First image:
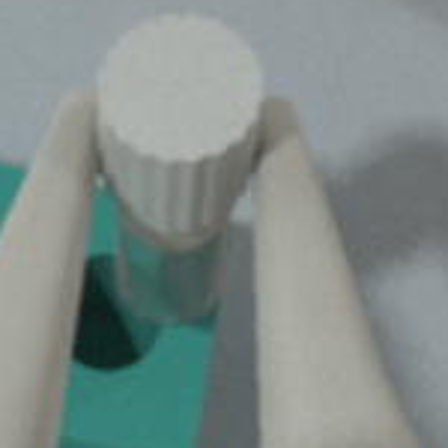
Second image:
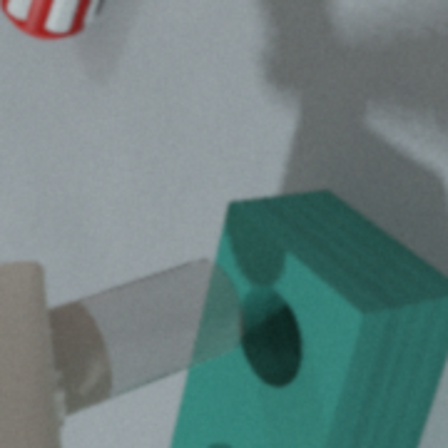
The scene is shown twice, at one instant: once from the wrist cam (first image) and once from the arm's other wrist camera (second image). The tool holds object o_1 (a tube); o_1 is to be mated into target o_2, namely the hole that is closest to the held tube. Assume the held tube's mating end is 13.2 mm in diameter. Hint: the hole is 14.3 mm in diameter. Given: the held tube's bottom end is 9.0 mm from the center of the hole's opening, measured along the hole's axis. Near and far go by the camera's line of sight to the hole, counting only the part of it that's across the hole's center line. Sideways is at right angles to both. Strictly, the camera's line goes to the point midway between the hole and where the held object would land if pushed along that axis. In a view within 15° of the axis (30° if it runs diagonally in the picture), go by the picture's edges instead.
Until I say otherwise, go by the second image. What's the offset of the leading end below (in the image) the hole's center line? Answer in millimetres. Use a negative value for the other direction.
-5.8
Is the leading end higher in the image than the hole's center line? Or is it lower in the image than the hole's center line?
Higher
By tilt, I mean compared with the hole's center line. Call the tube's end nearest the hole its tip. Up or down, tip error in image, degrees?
Up 8°
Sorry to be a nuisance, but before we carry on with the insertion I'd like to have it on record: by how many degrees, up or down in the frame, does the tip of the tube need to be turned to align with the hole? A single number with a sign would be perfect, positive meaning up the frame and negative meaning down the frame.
-8°
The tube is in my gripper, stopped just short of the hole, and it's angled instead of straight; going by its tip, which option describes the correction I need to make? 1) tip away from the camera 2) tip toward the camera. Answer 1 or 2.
1
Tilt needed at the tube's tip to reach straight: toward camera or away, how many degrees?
Away, 6°
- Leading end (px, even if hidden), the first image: (169, 274)
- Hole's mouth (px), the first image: (107, 310)
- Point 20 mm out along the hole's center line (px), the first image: (136, 242)
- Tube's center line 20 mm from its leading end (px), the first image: (174, 197)
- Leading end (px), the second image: (218, 302)
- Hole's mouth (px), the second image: (269, 336)
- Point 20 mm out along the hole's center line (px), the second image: (154, 360)
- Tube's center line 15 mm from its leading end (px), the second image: (127, 336)
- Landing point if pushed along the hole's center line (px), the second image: (268, 293)
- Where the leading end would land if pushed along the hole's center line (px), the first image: (155, 303)
